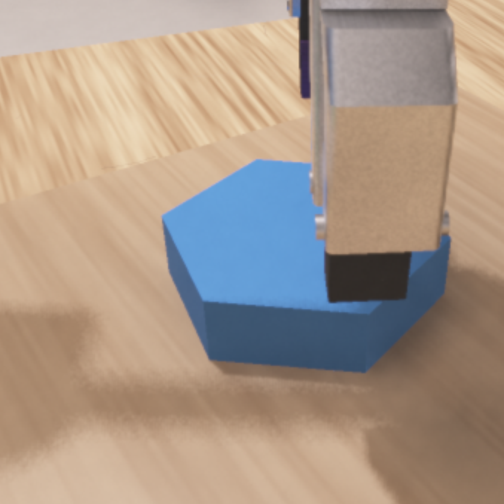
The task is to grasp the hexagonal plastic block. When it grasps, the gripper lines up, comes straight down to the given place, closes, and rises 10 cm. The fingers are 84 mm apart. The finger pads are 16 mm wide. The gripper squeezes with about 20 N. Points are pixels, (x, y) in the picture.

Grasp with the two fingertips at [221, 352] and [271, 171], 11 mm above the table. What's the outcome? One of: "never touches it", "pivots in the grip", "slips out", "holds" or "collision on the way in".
holds
